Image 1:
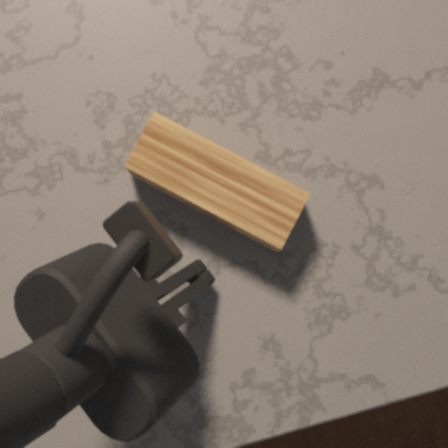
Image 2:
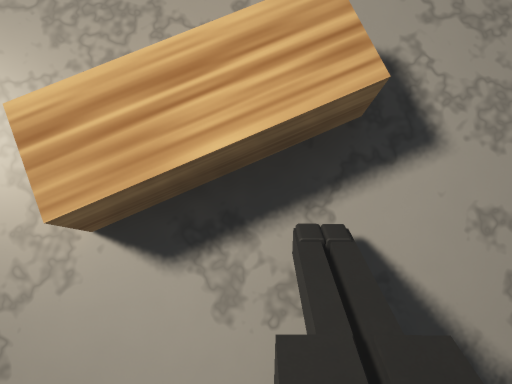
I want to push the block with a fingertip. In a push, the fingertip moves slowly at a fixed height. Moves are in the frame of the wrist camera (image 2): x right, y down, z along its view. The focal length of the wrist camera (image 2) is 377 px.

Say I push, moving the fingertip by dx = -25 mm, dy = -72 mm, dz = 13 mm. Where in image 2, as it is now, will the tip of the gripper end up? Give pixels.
[262, 83]

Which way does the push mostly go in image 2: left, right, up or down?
up

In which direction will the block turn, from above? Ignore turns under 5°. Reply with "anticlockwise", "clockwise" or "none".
anticlockwise

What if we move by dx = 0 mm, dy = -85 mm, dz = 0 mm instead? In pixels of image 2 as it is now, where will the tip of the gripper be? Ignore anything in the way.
[319, 44]

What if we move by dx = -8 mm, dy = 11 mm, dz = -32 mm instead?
[312, 281]

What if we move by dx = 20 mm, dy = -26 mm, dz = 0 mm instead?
[365, 180]

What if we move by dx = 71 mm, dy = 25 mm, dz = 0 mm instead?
[482, 295]

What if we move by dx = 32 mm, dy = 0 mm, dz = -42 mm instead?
[438, 255]
